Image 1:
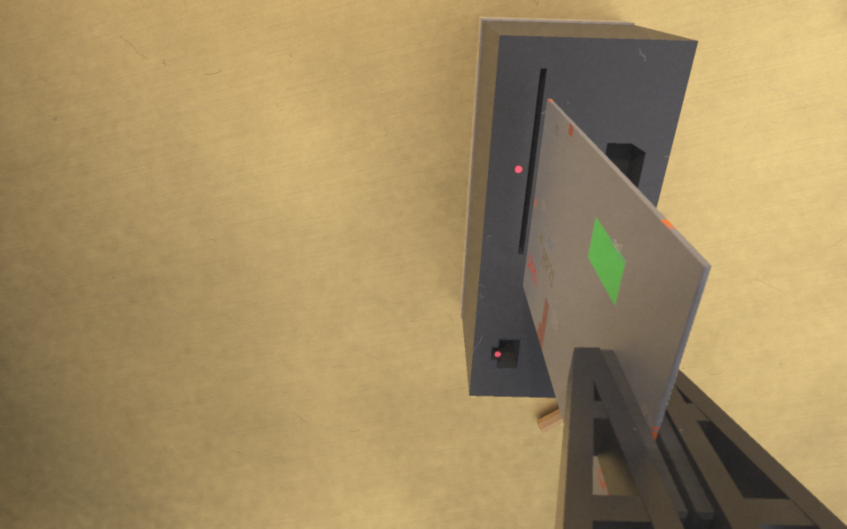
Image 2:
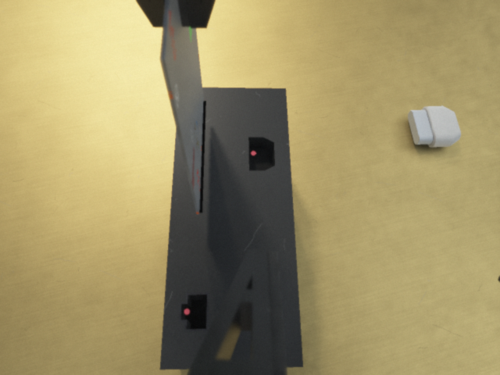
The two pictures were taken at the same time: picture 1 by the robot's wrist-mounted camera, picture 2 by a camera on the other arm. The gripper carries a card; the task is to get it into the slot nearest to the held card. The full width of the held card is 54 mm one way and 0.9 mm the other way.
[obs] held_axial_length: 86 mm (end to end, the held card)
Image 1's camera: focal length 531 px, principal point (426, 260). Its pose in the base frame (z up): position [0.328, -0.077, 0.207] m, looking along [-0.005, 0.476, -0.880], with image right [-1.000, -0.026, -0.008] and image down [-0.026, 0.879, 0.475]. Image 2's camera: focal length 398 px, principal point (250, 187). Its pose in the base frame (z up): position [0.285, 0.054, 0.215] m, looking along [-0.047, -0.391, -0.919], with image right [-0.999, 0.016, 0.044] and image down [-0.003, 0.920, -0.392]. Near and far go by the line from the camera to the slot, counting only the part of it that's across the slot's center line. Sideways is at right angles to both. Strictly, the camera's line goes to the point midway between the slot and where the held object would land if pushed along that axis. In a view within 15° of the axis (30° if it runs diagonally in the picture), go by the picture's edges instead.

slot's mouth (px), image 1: (531, 169)
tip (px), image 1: (535, 200)
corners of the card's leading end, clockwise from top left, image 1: (546, 104), (550, 104), (526, 281), (523, 281)
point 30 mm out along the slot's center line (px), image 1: (552, 210)
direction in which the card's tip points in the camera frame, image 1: [0.01, -0.48, 0.88]
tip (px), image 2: (200, 152)
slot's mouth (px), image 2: (202, 153)
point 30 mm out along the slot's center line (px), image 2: (197, 114)
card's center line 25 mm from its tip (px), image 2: (195, 118)
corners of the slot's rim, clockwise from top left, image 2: (202, 101), (206, 101), (202, 211), (198, 211)
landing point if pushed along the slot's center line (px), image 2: (202, 163)
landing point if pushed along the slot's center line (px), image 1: (529, 186)

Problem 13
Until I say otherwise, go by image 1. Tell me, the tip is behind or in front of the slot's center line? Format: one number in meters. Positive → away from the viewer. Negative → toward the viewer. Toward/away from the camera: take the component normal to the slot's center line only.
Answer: 0.004

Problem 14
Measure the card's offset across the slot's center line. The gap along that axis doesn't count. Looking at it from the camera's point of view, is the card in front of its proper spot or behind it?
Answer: behind

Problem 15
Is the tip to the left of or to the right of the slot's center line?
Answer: left

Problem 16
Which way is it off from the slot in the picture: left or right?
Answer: Left

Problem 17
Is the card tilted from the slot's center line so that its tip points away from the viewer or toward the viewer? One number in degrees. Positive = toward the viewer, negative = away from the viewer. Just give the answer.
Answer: 0
